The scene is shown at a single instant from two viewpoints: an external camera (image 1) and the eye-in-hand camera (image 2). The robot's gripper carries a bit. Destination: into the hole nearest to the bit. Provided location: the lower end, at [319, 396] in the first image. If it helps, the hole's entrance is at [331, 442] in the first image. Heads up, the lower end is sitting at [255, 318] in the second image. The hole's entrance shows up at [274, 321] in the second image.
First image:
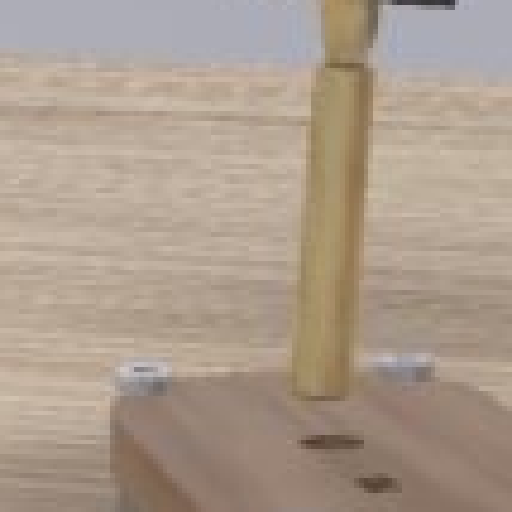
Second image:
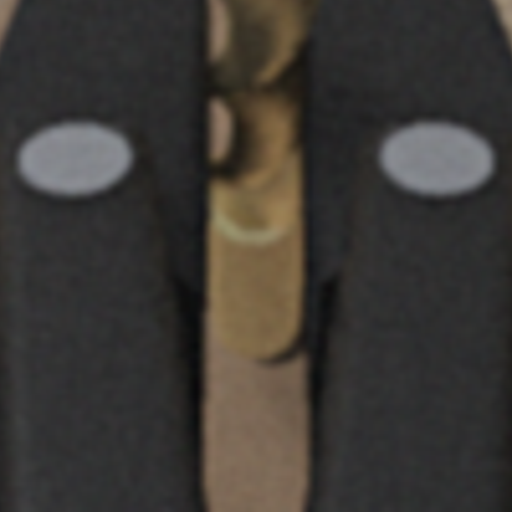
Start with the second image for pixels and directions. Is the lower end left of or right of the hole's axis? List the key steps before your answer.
Lower end at [255, 318], hole at [274, 321]
Gap along the axis ≈ 4.4 mm
Pushed straight in, it lands at [258, 328]
Its miss has a component of 15.5 px left
Scale that way ≈ 13.46 px/mm
Offset = 15.5 / 13.46 = 1.2 mm
Answer: Left
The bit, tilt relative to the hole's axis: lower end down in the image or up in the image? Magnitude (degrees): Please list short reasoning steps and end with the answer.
Lower end at [255, 318]
50 mm back along its center line: [255, 90]
If it were straight, that would be at [206, 150]
The difference has a component of 60.3 px up in the image
At about 19.07 px/mm, that's 60.3 / 19.07 = 3.2 mm
Its tail end leans asin(3.2 / 50) = 4° that way, so its lower end points down in the image
Answer: 4° down
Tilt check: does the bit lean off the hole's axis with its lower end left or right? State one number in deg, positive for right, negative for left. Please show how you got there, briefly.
Lower end at [255, 318]
50 mm back along its center line: [255, 90]
If it were straight, that would be at [206, 150]
The difference has a component of 48.6 px right
At about 19.58 px/mm, that's 48.6 / 19.58 = 2.5 mm
Its tail end leans asin(2.5 / 50) = 3° that way, so its lower end points left
Answer: -3
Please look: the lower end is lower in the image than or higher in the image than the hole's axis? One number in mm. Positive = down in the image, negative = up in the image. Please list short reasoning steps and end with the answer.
Lower end at [255, 318], hole at [274, 321]
Gap along the axis ≈ 4.4 mm
Pushed straight in, it lands at [258, 328]
Its miss has a component of 6.6 px down in the image
Scale that way ≈ 13.55 px/mm
Offset = 6.6 / 13.55 = 0.5 mm
Answer: 0.5
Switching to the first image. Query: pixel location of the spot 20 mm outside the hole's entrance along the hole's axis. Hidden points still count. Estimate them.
[334, 234]
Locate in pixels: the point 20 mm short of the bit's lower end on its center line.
[336, 187]
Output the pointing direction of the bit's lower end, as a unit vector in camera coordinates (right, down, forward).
[-0.08, 0.99, -0.11]
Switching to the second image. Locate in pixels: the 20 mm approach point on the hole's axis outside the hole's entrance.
[261, 270]
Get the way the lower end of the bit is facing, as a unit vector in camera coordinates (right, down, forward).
[0.00, 0.41, 0.91]
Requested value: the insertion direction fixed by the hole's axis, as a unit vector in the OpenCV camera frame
[0.05, 0.35, 0.93]
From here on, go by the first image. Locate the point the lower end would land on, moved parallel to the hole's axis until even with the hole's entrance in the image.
[318, 443]
